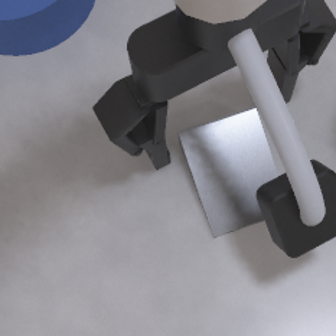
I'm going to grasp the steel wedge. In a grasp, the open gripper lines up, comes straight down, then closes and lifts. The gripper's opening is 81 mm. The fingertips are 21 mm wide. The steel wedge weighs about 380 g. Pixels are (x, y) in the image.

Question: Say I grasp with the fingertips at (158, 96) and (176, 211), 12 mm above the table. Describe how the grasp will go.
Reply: A finger catches its edge, and pushes it aside.
